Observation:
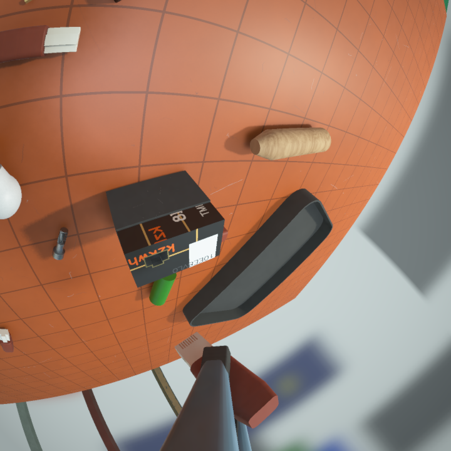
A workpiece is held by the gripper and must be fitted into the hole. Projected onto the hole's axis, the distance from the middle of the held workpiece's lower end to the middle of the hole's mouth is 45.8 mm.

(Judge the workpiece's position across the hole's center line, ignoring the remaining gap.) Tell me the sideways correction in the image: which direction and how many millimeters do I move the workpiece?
Right, 5.0 mm
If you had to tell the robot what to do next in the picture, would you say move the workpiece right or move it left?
I'd say move it right.
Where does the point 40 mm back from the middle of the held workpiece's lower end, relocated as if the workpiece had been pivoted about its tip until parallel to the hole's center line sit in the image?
[239, 423]
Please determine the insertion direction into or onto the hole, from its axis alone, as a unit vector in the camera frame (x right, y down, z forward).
[-0.52, -0.64, 0.56]
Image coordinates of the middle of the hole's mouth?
[156, 258]
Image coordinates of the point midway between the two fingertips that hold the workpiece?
[224, 364]
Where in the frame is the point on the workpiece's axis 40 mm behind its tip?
[256, 406]
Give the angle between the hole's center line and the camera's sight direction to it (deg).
54°
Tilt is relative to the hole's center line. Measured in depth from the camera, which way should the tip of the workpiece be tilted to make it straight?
Toward the camera
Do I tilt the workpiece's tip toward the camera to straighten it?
Yes.
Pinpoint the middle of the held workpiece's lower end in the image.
[187, 343]
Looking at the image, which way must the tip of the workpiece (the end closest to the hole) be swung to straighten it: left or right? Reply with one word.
right
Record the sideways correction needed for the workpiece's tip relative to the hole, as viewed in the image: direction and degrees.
Right, 12°
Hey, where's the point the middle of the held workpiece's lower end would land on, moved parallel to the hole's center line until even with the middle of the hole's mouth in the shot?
[148, 263]
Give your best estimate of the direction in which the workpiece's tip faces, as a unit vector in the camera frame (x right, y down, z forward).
[-0.63, -0.16, 0.76]
